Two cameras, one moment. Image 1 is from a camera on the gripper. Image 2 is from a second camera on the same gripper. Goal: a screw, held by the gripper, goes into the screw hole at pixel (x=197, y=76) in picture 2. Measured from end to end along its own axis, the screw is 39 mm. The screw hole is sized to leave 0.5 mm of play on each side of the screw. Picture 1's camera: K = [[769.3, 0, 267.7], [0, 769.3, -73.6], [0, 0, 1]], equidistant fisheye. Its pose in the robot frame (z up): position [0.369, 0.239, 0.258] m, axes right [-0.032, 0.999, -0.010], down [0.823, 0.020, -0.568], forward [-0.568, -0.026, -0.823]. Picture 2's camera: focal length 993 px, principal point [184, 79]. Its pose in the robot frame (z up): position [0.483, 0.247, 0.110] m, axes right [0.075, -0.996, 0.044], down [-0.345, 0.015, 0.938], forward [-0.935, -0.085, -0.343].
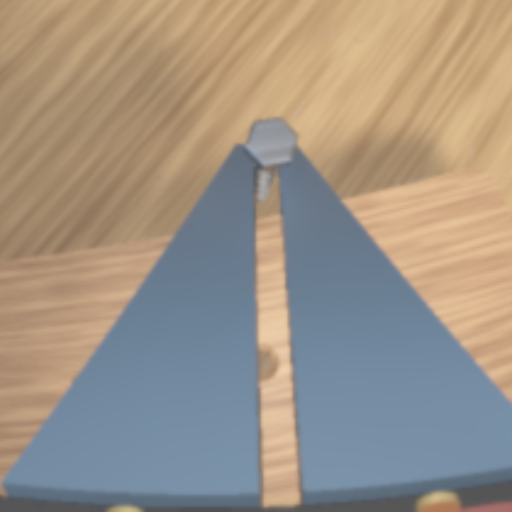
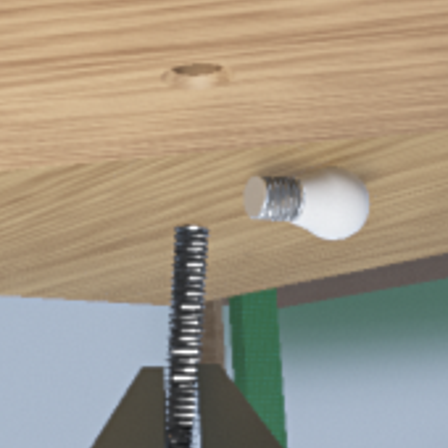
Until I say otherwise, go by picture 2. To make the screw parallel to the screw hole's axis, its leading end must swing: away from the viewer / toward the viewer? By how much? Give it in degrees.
0 degrees

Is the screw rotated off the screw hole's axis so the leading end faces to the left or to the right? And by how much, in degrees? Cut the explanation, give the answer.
right, 6 degrees

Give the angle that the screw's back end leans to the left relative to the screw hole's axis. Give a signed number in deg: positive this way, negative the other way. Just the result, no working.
6

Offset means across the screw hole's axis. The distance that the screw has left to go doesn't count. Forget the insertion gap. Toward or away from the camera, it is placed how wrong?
Too far away from the camera

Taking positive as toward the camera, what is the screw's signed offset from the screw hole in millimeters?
-40.7 mm

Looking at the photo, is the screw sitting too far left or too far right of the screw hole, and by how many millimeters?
Too far left, 1.9 mm

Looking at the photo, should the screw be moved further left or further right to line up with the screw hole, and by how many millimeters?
Further right, 1.9 mm
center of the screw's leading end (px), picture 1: [255, 192]
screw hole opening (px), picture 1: [259, 362]
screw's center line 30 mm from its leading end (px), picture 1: [267, 154]
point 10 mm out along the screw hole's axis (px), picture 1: [258, 361]
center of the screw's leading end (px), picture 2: [192, 228]
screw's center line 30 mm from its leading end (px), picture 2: [179, 419]
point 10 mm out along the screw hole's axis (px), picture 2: [201, 150]
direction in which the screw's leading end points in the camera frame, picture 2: [0.07, -0.94, 0.34]
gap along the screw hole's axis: 11.6 mm
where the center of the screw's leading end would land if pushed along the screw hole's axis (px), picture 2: [188, 160]
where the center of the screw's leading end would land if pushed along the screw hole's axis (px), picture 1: [256, 203]
